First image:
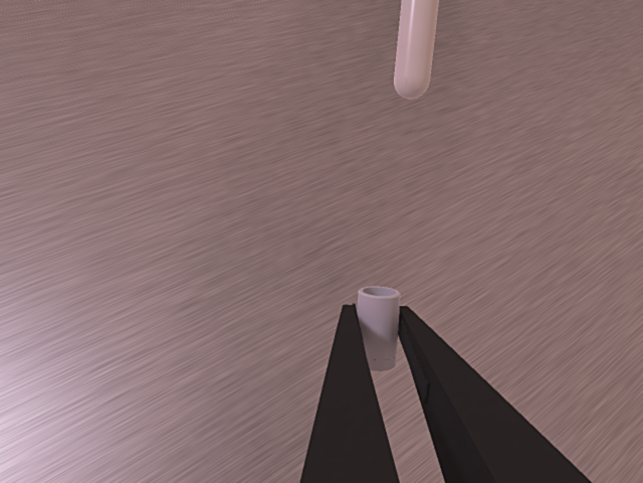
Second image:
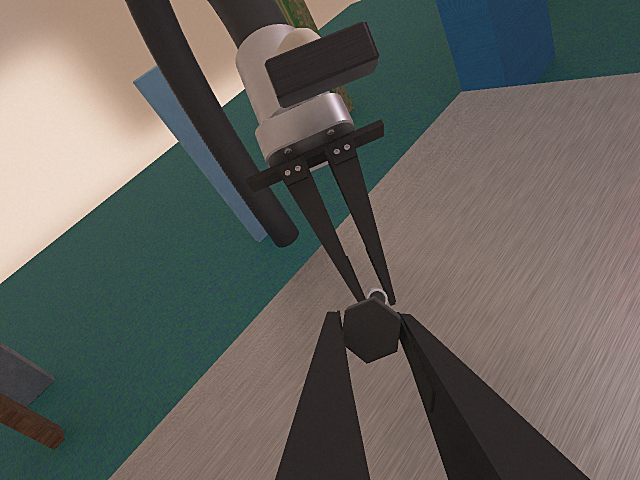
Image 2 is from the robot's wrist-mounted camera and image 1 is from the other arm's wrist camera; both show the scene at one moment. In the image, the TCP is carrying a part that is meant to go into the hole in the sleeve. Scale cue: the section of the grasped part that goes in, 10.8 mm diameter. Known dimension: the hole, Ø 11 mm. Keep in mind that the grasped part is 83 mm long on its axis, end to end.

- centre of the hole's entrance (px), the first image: (379, 291)
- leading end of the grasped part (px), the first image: (409, 98)
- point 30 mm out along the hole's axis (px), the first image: (383, 200)
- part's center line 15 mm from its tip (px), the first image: (415, 46)
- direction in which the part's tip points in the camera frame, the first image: [-0.07, 0.98, 0.17]
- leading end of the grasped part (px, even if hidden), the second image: (372, 309)
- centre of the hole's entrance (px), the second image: (377, 299)
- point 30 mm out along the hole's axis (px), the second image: (380, 302)
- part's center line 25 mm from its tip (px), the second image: (371, 313)
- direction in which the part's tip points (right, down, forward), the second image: [0.13, 0.08, 0.99]
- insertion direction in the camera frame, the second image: [0.08, 0.08, 0.99]
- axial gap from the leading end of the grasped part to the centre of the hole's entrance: 61.3 mm
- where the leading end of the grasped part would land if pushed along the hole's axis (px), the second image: (368, 300)
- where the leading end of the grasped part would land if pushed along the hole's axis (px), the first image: (398, 293)
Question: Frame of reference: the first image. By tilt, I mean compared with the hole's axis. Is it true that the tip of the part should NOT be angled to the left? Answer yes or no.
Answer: yes
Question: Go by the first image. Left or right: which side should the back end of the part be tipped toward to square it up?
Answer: Left
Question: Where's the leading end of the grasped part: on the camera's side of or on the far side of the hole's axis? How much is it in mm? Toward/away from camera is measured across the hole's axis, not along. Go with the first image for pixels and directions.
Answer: 0.3 mm to the camera's side
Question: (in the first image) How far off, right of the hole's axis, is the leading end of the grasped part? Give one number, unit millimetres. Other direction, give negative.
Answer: 6.2
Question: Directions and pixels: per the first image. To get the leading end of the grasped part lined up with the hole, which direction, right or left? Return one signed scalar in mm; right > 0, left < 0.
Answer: -6.2
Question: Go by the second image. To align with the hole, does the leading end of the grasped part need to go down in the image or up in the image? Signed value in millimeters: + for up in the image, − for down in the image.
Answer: 0.9
